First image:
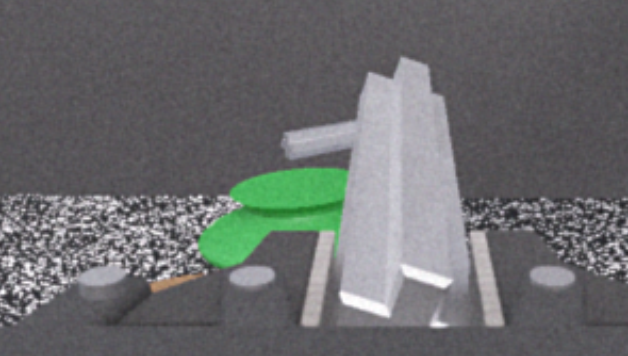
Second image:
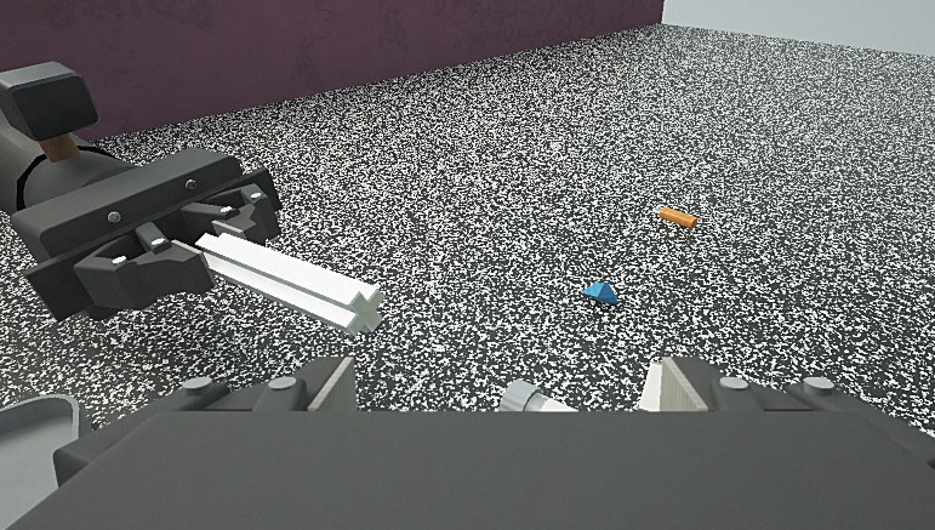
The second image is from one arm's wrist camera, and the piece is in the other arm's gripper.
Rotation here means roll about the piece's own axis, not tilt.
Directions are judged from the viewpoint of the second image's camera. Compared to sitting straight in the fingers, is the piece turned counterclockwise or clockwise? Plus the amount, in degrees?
19° counterclockwise
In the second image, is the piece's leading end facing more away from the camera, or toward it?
toward
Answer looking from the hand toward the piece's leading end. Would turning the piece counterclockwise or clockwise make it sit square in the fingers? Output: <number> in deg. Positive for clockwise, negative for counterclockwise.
-19
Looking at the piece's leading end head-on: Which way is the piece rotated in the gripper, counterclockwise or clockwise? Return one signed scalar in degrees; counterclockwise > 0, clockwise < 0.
+19
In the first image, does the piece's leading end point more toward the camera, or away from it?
away
